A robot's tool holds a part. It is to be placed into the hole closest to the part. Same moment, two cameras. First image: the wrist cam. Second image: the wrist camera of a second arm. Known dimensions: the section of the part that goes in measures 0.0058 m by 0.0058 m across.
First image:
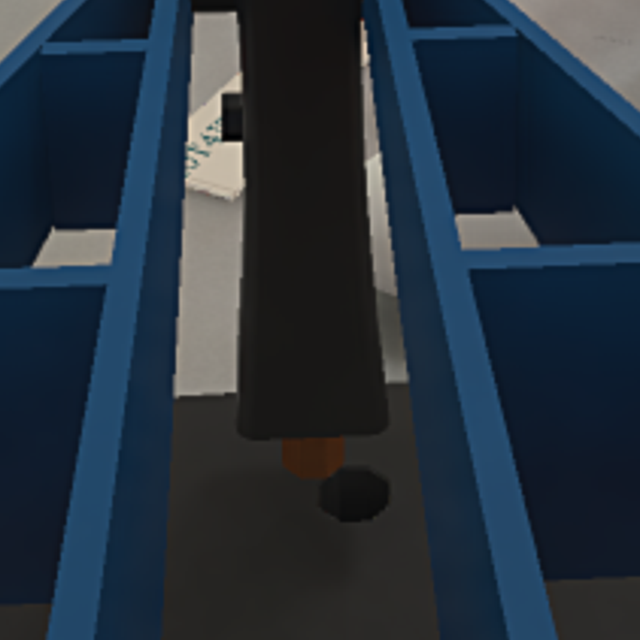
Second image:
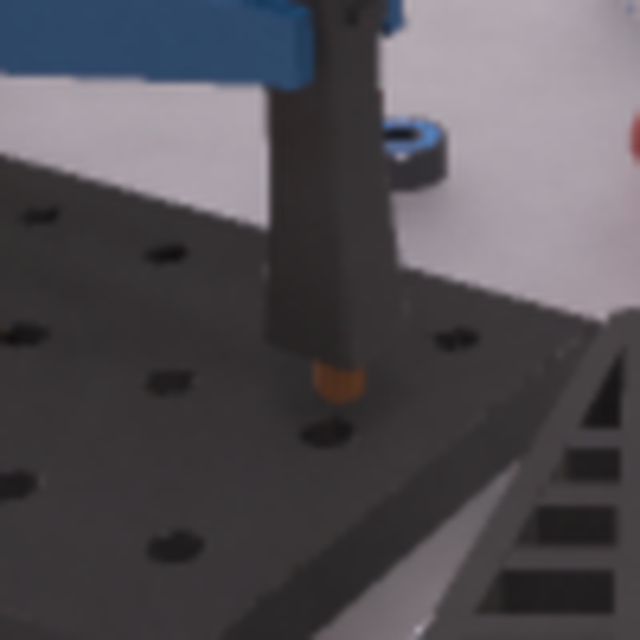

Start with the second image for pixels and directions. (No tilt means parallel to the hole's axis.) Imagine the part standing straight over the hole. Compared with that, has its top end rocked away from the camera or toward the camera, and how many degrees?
Toward the camera, 2.5 degrees.
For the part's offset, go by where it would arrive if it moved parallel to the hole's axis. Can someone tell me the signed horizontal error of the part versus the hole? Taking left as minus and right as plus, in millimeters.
+2 mm
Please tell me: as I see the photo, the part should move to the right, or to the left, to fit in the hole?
To the left
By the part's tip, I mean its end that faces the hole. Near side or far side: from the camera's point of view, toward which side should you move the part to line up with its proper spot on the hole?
Near side
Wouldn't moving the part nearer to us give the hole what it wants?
Yes
